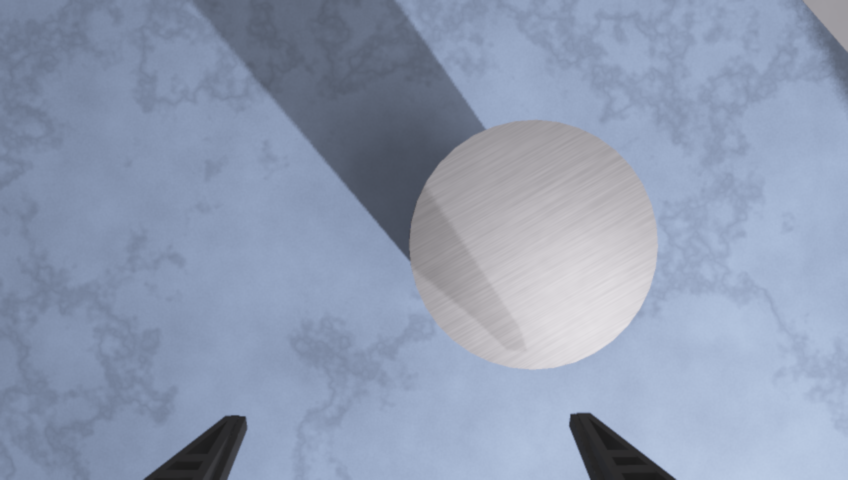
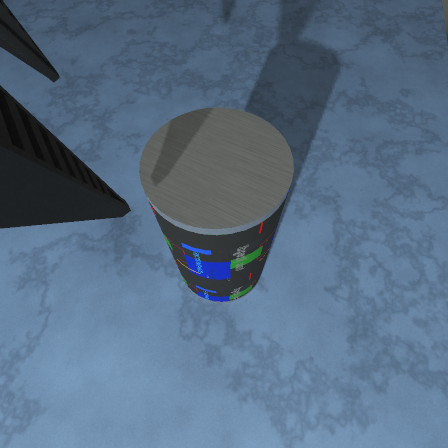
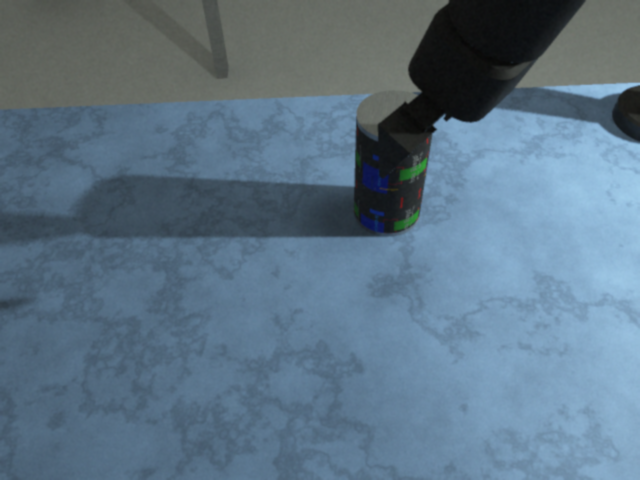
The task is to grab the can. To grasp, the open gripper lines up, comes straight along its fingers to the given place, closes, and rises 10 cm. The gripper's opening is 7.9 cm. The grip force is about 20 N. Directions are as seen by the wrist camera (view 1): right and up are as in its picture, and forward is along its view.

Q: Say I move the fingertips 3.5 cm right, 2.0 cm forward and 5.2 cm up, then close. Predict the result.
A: It's held firmly, and lifts cleanly.

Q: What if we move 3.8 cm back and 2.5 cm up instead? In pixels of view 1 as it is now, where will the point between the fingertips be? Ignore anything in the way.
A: (403, 352)

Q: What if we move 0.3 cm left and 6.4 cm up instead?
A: (397, 159)
